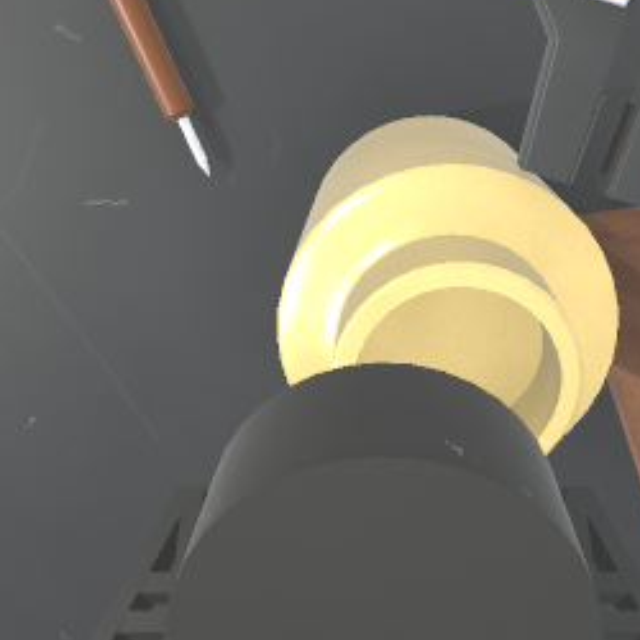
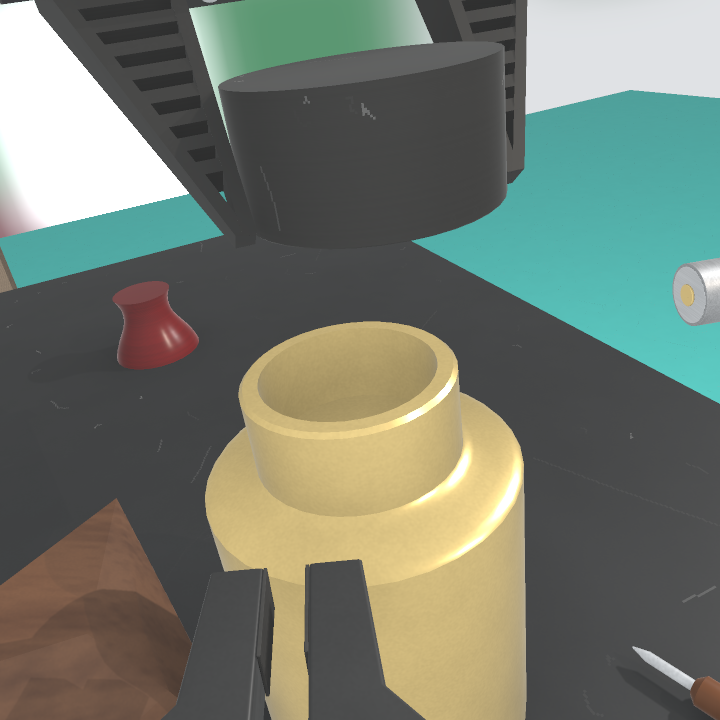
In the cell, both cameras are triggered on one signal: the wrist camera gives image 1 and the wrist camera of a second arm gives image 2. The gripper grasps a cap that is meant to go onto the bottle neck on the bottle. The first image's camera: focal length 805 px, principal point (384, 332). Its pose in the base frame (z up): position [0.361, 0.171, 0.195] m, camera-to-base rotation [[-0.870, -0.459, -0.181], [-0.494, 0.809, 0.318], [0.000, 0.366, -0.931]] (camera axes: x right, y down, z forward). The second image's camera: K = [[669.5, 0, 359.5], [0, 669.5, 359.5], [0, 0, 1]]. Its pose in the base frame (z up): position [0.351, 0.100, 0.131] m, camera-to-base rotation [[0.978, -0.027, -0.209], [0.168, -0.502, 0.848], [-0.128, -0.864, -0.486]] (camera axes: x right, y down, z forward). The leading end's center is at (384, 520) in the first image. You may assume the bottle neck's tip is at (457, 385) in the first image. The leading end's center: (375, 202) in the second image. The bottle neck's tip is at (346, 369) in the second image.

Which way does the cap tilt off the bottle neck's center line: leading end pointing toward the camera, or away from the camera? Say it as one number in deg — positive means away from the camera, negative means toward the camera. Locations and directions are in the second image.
0.0

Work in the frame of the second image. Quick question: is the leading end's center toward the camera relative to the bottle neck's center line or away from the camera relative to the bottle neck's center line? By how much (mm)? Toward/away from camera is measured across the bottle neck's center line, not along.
11 mm away

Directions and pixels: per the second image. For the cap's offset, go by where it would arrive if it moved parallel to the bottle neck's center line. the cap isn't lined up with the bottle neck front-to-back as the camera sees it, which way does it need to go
forward, toward the camera
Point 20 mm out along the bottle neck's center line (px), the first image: (467, 438)
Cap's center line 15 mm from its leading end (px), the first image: (384, 585)
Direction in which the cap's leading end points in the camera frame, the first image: [0.00, -0.37, 0.93]
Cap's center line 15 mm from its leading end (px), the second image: (366, 126)
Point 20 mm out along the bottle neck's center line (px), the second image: (333, 283)
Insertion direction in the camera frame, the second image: [0.13, 0.86, 0.49]
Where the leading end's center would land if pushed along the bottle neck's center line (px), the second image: (391, 338)
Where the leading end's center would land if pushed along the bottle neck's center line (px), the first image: (384, 422)

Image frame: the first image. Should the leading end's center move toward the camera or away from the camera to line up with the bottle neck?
Toward

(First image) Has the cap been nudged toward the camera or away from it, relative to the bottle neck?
Away from it

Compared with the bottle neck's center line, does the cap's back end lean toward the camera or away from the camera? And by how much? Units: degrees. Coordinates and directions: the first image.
0.0°

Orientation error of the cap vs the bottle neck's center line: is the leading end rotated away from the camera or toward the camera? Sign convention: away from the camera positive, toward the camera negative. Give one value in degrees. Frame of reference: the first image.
0.0
